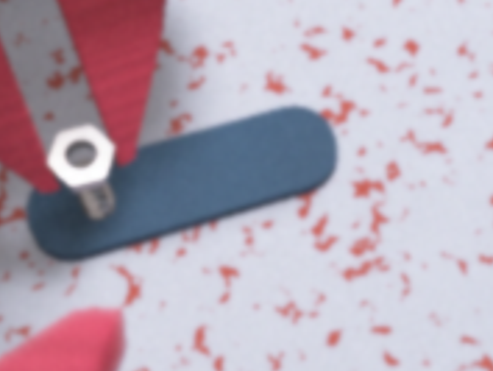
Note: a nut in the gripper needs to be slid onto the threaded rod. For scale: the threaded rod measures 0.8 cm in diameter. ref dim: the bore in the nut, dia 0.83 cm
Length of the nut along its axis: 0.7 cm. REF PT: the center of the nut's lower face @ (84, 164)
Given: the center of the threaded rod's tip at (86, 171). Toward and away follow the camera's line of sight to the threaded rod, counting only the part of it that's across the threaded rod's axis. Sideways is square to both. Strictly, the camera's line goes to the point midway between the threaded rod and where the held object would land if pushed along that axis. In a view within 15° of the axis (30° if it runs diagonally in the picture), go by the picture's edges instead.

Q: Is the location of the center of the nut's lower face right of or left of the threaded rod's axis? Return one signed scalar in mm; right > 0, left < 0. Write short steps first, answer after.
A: Lower end at (84, 164), threaded rod at (86, 171)
Gap along the axis ≈ 4.0 mm
Pushed straight on, it lands at (86, 171)
Its miss has a component of 0.4 px right
Scale that way ≈ 4.33 px/mm
Offset = 0.4 / 4.33 = 0.1 mm
=> 0.1

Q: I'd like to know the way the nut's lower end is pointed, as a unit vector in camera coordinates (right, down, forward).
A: [-0.15, 0.38, 0.91]

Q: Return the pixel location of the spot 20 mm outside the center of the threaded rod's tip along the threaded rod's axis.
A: (72, 133)
